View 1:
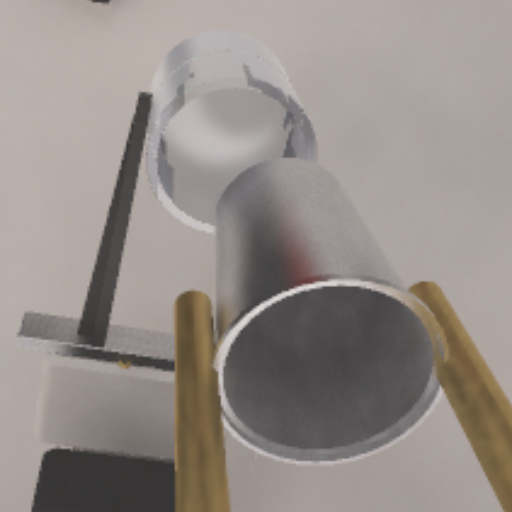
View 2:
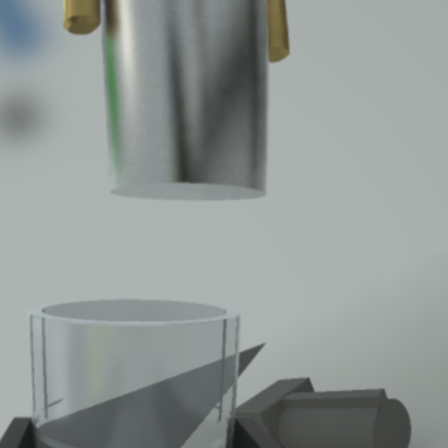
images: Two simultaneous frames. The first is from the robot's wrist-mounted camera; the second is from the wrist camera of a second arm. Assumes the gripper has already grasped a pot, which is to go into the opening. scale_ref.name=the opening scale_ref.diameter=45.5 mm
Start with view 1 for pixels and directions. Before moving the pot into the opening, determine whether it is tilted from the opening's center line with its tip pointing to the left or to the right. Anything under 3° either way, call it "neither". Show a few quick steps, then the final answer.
Tip at (282, 220)
50 mm back along its center line: (315, 331)
If it were straight, that would be at (315, 331)
The difference has a component of 0.0 px to the left
At about 4.78 px/mm, that's 0.0 / 4.78 = 0.0 mm
Its back end leans asin(0.0 / 50) = 0° that way
=> neither

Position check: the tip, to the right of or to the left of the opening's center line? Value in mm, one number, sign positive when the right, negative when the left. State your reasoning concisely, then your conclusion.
Tip at (282, 220), opening at (231, 161)
Gap along the axis ≈ 28.4 mm
Pushed straight in, it lands at (269, 177)
Its miss has a component of 32.4 px to the right
Scale that way ≈ 3.28 px/mm
Offset = 32.4 / 3.28 = 9.9 mm
=> 9.9

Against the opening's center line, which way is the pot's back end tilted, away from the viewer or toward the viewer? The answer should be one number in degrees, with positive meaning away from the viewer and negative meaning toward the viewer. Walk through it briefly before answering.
If it were straight, the pot would be seen about 29° from end-on
It's seen about 29° from end-on
Its back end leans 29 - 29 = 0°
=> 0

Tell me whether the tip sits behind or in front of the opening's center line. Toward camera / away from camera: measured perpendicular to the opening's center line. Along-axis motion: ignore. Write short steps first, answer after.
View 1: tip at (282, 220), opening at (231, 161)
View 2: tip at (188, 193), opening at (134, 308)
Let g be the gap along the axis, d the offset away from view 1's camera, and s the offset to the right in view 1
s ≈ 9.9 mm
In view 1 it looks 18.6 mm out along the axis: 0.4 g + 0.92 d - 0.05 s = 18.6
In view 2 it looks 27.9 mm out along the axis: 0.99 g - 0.1 d + 0.06 s = 27.9
Solving: g = 28.4 mm, d = 8.4 mm
=> behind
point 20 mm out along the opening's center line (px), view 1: (237, 189)
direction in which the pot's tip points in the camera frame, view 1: [-0.03, -0.50, 0.86]
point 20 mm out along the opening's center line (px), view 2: (134, 227)
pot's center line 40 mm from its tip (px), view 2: (184, 39)
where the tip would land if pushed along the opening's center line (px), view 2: (187, 310)

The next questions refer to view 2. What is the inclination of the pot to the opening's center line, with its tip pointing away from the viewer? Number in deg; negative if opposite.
0
